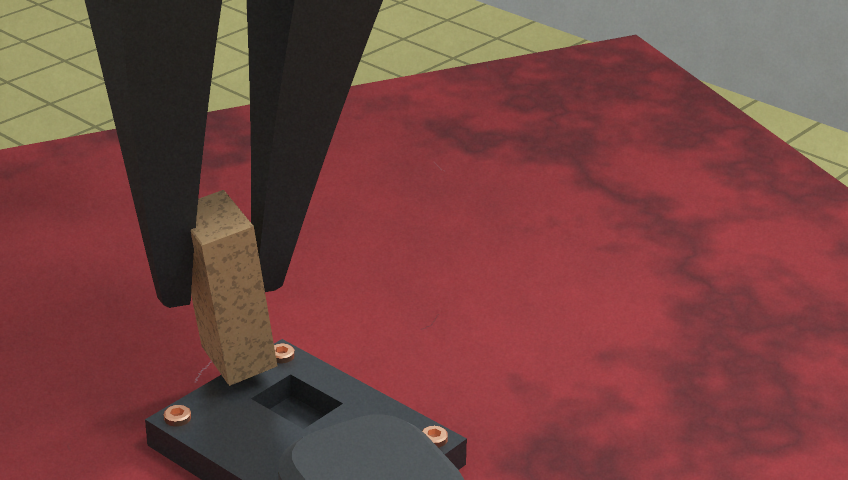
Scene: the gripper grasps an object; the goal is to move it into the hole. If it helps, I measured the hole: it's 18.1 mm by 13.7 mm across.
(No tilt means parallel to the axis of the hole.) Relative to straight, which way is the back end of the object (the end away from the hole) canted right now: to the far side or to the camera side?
Camera side
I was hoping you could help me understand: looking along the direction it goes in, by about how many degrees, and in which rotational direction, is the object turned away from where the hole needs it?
20° clockwise
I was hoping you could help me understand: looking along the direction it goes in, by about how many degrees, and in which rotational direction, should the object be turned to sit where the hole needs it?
20° counterclockwise
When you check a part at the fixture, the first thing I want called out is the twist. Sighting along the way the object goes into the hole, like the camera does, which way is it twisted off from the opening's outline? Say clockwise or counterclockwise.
clockwise
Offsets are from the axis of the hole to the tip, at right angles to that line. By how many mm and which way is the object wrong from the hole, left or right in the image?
13.6 mm left
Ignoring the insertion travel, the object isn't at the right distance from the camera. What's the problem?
It's too far from the camera.
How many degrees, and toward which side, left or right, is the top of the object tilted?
6 degrees, left
